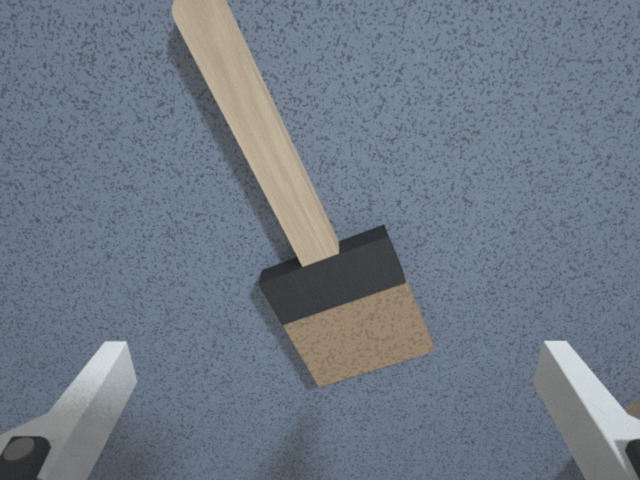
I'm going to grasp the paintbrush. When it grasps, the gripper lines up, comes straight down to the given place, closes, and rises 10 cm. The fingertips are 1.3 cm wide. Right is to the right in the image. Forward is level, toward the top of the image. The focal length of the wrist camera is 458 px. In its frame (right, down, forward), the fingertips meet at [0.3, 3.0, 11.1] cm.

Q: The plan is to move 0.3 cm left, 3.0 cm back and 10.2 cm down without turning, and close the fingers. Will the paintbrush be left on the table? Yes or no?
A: No
